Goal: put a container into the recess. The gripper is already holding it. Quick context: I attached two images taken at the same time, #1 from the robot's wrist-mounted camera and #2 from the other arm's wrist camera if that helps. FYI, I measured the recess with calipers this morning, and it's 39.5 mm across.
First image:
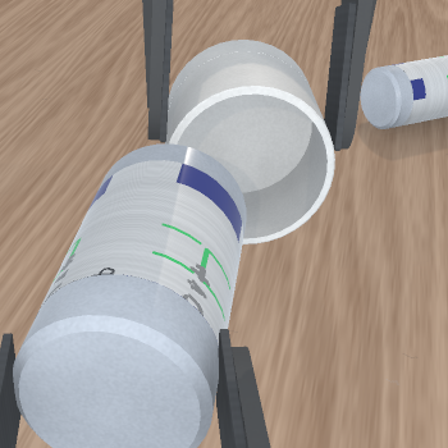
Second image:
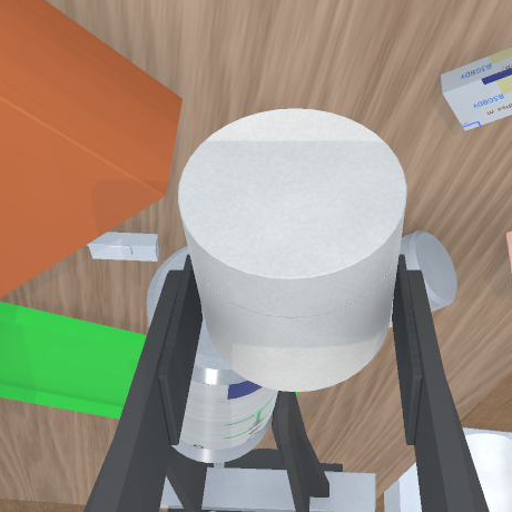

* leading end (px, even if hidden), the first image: (172, 209)
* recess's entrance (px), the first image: (249, 169)
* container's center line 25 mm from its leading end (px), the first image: (155, 261)
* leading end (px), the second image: (223, 296)
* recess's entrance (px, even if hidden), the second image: (298, 308)
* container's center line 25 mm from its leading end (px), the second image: (220, 341)
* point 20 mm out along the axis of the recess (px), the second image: (300, 351)
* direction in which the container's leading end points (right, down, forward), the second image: [0.14, -0.56, -0.82]
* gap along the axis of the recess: 7.7 mm
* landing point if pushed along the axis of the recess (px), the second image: (220, 278)
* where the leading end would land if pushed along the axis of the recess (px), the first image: (172, 197)
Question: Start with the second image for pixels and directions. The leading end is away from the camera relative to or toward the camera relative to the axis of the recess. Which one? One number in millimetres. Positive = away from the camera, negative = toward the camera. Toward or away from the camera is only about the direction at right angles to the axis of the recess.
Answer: 11.4
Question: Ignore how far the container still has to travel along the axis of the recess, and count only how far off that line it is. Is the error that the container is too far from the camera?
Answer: Yes
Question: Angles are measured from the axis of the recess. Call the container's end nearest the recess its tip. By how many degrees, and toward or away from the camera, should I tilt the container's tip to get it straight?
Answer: 5 degrees, away from the camera.
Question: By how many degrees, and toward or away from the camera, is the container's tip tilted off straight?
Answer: 5 degrees, toward the camera.
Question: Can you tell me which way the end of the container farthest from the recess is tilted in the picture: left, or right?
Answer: Left
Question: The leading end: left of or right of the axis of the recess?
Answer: left
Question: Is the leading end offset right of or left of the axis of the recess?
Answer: left
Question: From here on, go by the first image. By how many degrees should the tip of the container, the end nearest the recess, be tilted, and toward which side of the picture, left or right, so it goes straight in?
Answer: 9° to the left
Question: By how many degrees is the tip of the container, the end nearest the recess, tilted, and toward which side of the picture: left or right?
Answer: 9° to the right
